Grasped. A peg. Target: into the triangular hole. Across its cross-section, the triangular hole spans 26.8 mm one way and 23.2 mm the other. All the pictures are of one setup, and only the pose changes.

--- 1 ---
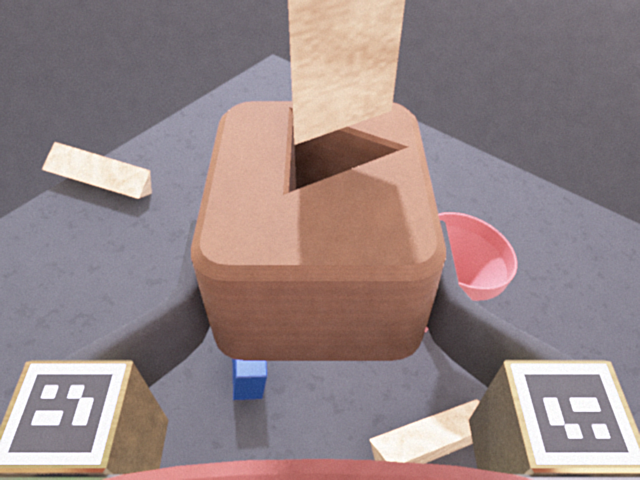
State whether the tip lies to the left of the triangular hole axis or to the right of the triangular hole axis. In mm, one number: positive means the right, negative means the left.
0.0
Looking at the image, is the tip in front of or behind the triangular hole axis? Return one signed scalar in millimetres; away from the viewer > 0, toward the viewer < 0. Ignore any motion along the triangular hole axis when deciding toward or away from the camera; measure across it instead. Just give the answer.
0.0
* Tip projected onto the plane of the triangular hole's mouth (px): (327, 146)
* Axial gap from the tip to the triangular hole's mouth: 8.8 mm

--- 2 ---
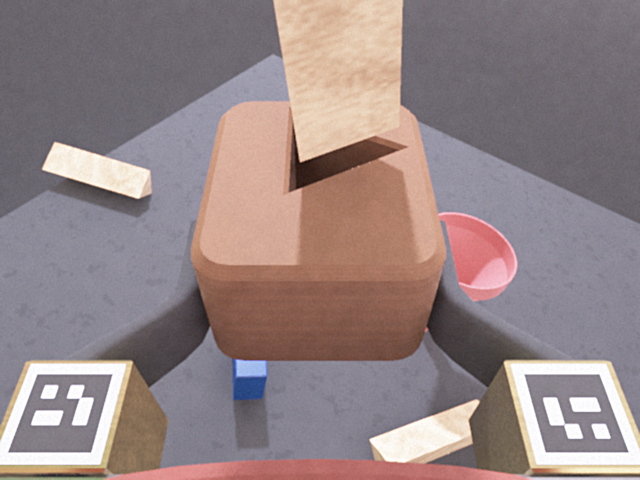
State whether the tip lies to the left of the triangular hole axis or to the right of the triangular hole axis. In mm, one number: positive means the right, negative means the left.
2.0
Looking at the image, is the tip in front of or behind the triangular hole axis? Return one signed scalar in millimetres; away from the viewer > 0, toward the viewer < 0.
1.1
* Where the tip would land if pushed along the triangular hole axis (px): (337, 144)
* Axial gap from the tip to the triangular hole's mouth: 4.3 mm

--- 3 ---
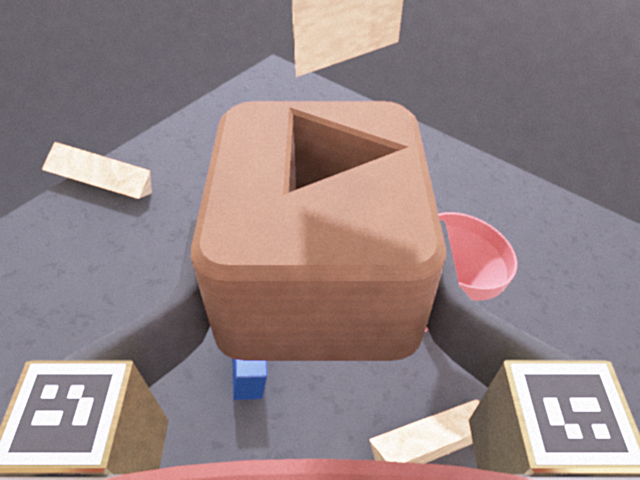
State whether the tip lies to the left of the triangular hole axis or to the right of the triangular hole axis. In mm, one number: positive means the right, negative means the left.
0.0
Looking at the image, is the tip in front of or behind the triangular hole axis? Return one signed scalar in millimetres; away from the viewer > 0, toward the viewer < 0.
1.4
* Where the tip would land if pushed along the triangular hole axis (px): (327, 142)
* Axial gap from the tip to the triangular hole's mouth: 22.0 mm

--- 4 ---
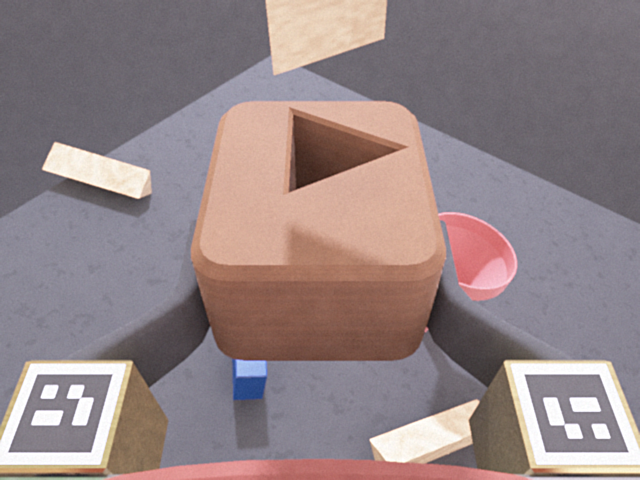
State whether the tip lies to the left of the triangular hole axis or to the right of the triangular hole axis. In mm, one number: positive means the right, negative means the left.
-2.9
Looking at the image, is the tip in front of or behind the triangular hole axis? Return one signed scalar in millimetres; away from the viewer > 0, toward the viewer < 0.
-0.2
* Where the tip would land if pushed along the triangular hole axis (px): (313, 147)
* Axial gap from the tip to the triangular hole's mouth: 23.5 mm

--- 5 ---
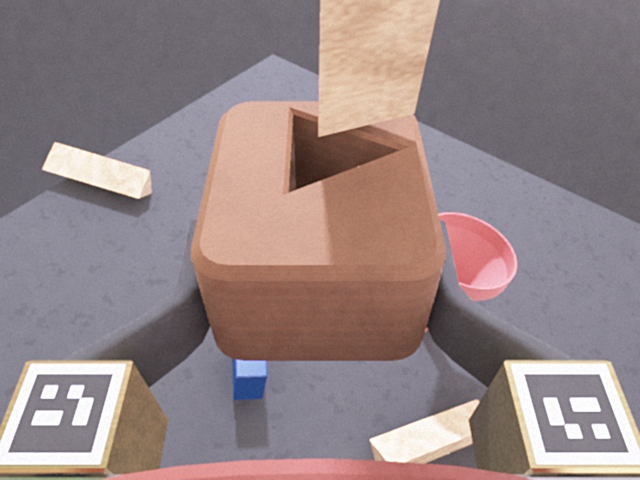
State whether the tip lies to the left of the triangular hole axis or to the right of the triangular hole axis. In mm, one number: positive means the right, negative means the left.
5.8
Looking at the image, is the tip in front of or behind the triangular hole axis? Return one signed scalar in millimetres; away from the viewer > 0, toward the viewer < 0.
9.4
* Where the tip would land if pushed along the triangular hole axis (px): (355, 121)
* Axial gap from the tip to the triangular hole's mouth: 4.2 mm

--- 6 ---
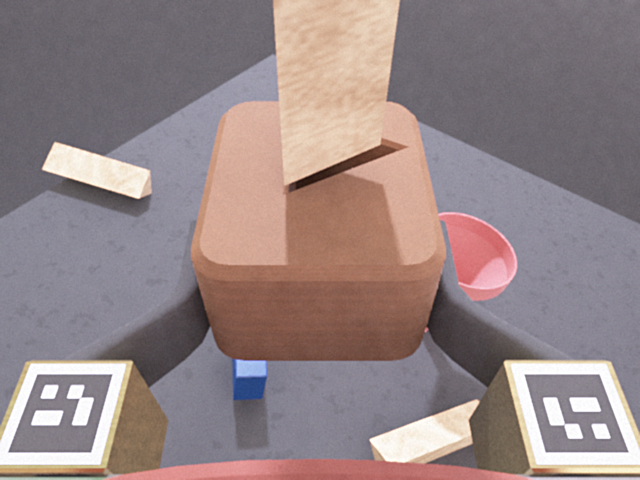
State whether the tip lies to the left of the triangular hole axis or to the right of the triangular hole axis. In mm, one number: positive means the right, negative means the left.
-2.2
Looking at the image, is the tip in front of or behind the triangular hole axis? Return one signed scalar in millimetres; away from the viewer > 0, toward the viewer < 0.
-5.9
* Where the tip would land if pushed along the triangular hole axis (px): (316, 164)
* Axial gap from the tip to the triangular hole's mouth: 4.8 mm

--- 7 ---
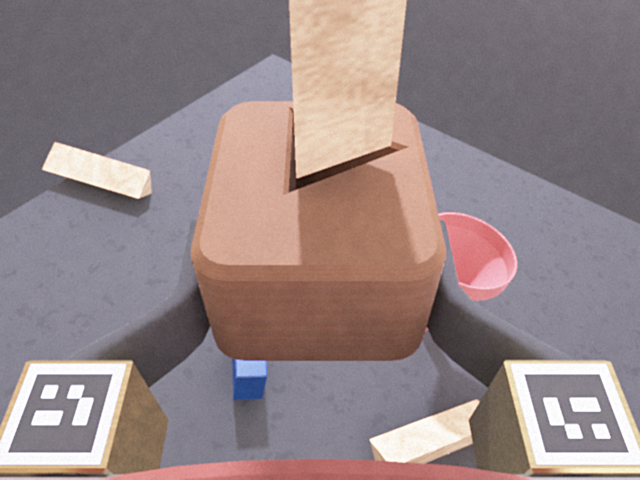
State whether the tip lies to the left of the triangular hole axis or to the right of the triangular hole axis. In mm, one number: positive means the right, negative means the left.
0.2
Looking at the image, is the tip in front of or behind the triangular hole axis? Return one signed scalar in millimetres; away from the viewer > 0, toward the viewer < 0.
-4.2
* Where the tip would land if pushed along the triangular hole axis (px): (328, 159)
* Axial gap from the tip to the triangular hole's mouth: 3.4 mm
